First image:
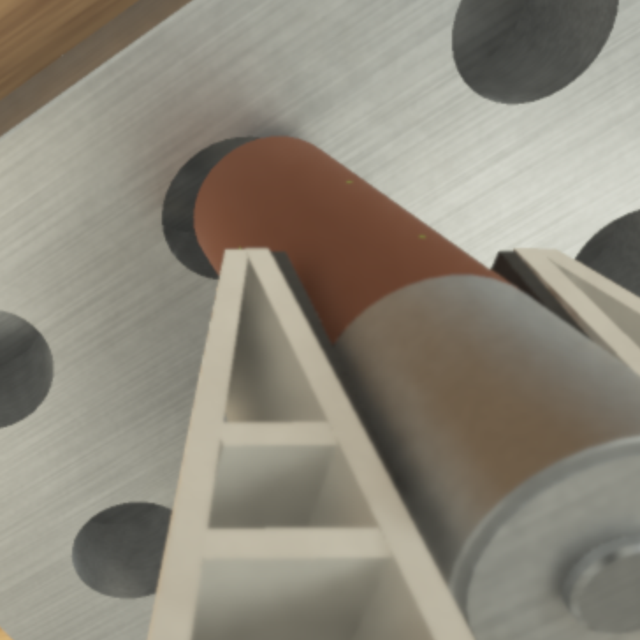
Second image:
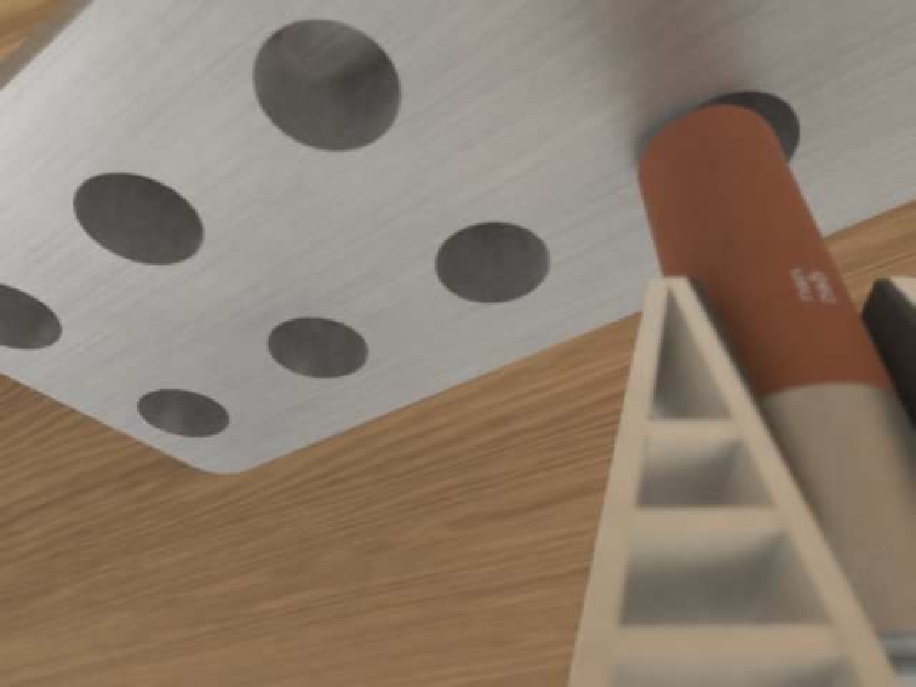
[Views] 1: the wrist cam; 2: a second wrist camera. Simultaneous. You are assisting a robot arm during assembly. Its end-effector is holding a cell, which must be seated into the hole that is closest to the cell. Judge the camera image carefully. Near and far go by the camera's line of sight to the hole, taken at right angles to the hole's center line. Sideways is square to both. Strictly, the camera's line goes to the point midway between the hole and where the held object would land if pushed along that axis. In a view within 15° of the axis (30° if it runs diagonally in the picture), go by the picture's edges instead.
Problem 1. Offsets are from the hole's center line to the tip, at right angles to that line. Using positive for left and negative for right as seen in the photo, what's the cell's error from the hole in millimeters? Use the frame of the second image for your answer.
+3.2 mm
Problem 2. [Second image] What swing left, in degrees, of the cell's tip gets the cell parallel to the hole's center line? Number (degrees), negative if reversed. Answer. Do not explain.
0
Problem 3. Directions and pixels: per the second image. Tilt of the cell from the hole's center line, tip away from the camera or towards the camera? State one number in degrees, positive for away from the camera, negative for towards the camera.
0
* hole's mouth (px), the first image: (236, 211)
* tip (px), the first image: (267, 209)
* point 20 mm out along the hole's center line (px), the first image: (289, 272)
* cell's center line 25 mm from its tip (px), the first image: (344, 290)
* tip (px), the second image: (704, 162)
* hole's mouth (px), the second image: (727, 151)
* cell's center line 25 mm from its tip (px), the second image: (753, 298)
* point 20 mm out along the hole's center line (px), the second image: (767, 254)
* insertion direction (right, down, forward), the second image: [0.00, -0.79, 0.62]
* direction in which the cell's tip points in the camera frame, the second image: [-0.01, -0.79, 0.62]
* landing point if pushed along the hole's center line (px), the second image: (702, 155)
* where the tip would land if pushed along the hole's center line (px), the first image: (264, 205)
